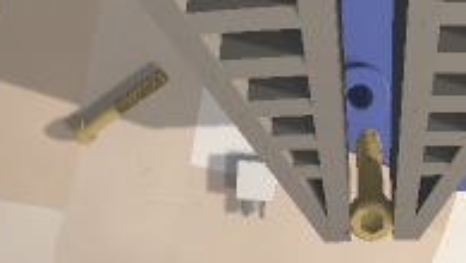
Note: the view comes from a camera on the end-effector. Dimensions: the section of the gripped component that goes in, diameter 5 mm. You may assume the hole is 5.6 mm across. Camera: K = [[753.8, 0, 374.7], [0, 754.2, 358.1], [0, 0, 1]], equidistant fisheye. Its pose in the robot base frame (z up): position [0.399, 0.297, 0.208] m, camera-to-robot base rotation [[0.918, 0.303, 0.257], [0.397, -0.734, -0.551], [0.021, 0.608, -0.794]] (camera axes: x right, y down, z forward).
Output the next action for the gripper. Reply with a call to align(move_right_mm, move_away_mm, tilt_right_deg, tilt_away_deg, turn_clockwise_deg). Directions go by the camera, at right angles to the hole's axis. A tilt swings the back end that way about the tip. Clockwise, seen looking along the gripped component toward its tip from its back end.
align(-1.9, -3.7, 0, -4, 0)

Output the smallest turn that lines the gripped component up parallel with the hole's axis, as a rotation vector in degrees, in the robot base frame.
[-3, -2, 0]

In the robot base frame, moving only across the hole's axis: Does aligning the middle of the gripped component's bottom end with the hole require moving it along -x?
Yes

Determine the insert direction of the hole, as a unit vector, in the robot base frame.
[0.00, 0.00, -1.00]
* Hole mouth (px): [358, 97]
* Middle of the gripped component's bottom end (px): [368, 138]
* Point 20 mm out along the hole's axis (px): [358, 127]
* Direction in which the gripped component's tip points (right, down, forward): [-0.02, -0.66, 0.75]
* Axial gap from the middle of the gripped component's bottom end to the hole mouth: 17.2 mm
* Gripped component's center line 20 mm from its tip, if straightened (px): [369, 177]
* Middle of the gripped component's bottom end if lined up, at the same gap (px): [358, 122]
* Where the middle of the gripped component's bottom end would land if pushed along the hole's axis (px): [367, 112]
